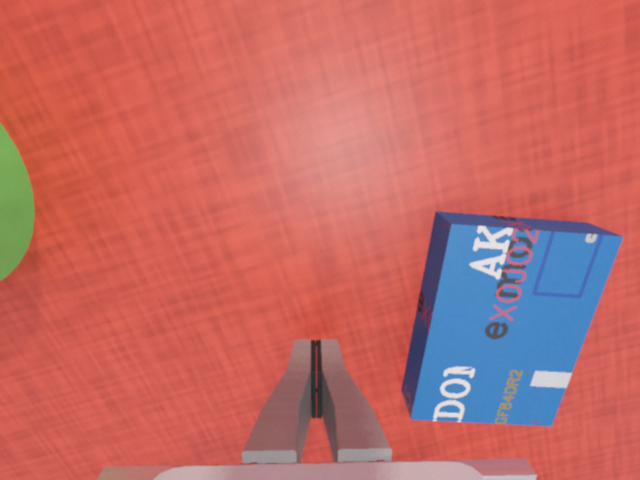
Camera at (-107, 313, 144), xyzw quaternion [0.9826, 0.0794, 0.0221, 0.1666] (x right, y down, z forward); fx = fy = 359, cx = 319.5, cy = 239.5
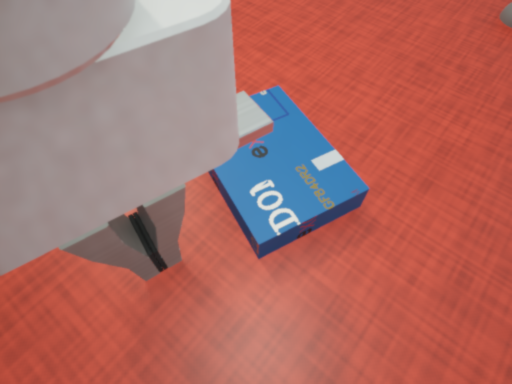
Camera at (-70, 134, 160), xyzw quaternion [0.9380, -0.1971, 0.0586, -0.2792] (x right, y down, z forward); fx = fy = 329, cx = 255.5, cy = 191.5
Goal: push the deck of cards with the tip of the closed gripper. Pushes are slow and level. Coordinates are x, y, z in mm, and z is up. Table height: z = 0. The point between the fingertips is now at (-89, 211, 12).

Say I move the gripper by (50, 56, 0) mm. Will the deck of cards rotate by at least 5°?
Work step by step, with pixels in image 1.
The push goes from (316, 361) to (461, 263).
In image 1, it goes mostly right.
The center of mass is at (496, 324). Projected to the push's height, it's at (499, 327).
The push's line passes above the center of mass.
Pushing right, above the center of mass, turns it clockwise.
Answer: Yes

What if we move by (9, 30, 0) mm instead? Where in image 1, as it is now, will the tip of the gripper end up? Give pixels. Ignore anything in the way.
(349, 304)
